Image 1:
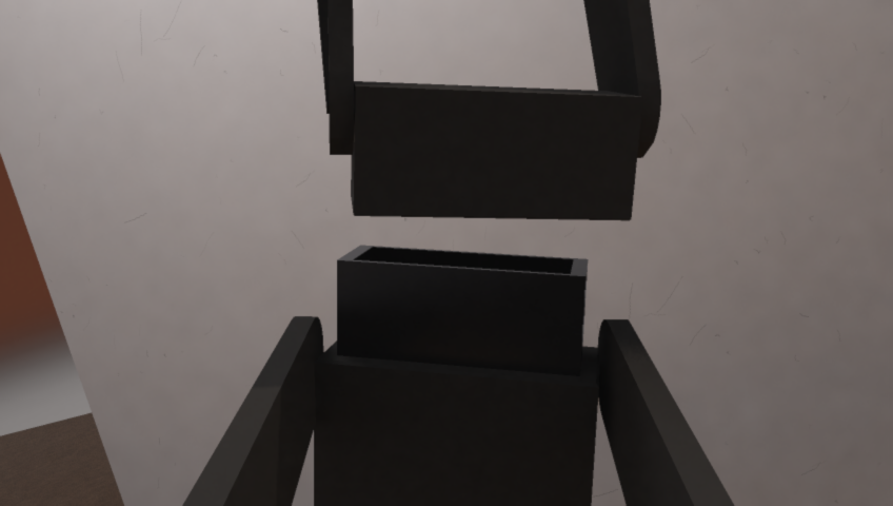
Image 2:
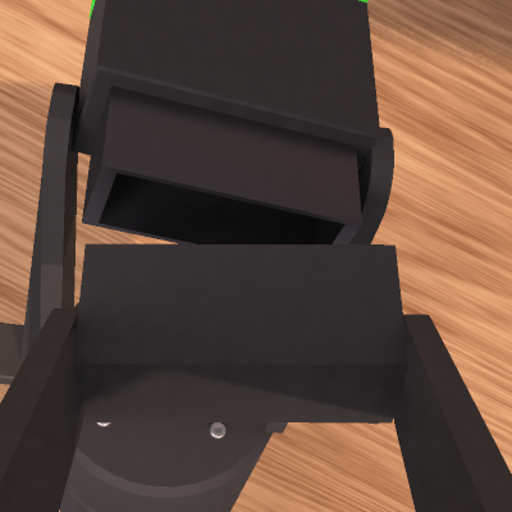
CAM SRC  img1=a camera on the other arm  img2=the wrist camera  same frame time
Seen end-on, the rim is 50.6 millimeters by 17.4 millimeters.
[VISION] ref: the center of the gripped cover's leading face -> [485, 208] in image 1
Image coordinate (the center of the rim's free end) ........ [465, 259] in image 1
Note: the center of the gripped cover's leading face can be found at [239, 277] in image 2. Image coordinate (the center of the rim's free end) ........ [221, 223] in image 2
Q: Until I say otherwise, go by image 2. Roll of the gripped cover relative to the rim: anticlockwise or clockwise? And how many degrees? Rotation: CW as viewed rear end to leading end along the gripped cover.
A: Anticlockwise, 18 degrees
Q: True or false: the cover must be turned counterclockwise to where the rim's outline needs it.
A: False
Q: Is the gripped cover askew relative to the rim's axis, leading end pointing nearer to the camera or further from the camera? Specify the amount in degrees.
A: Nearer, 2 degrees
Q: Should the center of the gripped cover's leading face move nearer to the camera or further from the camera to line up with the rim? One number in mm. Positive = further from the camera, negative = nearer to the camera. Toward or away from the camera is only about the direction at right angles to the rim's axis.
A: -2
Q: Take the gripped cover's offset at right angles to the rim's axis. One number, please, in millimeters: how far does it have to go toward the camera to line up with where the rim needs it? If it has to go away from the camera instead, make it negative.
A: +2 mm
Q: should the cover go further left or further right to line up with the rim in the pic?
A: further left
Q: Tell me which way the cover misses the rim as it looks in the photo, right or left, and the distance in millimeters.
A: Right, 4 millimeters
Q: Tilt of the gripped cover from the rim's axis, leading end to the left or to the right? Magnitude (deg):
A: Left, 1 degree
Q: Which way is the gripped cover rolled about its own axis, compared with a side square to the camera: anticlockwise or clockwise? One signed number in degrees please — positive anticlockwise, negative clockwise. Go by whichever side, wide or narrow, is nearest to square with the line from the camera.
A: -1
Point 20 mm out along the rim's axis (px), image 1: [468, 164]
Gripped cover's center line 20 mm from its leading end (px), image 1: [491, 110]
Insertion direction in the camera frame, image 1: [-0.03, 0.98, 0.20]
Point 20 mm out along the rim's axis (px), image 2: [219, 311]
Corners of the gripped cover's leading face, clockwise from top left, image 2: [85, 242], [395, 243], [380, 308], [98, 307]
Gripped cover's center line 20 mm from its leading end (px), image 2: [240, 373]
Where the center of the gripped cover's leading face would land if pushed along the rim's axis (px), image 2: [240, 229]
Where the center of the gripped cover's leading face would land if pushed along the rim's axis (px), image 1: [483, 261]
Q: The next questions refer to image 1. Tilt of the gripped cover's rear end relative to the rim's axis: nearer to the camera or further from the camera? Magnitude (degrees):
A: Nearer, 2 degrees
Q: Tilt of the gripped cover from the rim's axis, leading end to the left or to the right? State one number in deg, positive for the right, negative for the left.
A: -1
